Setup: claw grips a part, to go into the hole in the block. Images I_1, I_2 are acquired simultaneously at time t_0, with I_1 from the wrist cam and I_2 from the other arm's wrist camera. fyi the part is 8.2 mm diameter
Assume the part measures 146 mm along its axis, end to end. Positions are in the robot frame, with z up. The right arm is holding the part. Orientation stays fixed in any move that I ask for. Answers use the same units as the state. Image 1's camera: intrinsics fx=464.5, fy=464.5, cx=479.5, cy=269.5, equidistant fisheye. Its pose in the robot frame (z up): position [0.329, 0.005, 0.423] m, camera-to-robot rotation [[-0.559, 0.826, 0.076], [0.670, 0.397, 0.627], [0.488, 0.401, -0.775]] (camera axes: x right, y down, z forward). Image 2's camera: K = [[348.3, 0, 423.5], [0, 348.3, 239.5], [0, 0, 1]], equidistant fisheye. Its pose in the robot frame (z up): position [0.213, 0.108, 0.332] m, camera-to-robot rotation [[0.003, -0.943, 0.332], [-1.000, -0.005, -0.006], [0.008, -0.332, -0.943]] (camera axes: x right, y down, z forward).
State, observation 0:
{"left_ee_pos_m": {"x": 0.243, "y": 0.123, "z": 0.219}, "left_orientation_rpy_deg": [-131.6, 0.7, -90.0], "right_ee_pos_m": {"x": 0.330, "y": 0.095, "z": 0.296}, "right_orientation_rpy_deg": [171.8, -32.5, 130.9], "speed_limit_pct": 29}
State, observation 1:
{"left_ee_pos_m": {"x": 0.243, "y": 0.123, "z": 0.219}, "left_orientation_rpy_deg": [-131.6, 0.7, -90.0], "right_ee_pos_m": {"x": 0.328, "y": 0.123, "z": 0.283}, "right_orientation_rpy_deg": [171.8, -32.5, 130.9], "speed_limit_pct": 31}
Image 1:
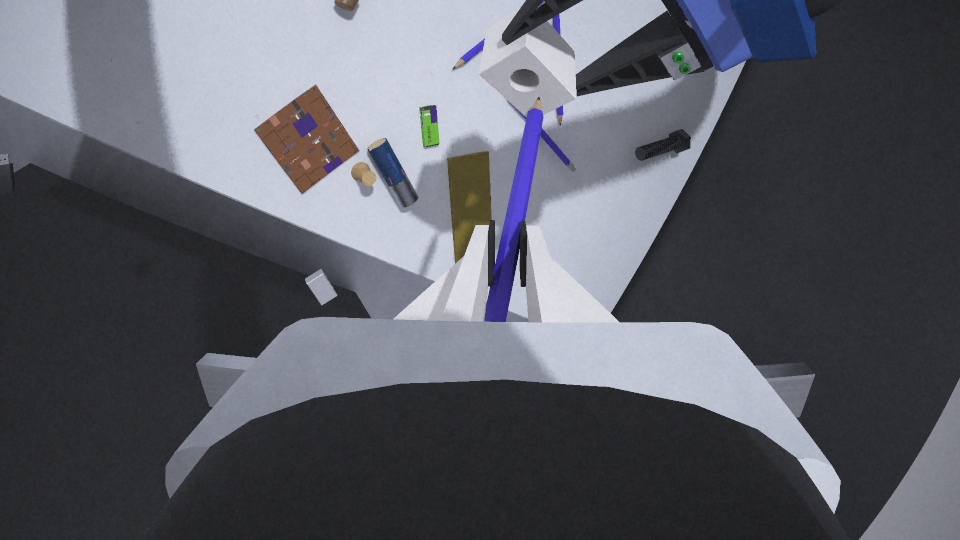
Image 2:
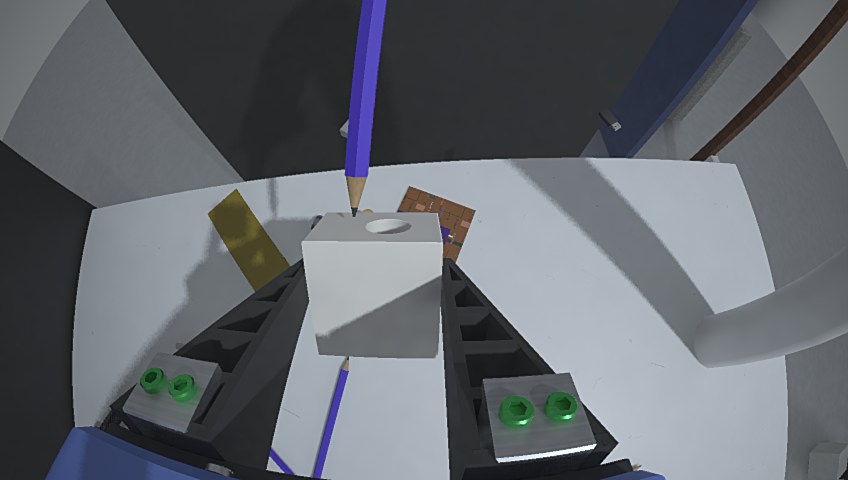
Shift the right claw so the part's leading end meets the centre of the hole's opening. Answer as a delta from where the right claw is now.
{"x": -0.002, "y": -0.011, "z": -0.003}
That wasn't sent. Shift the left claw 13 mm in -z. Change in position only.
{"x": 0.000, "y": 0.000, "z": -0.013}
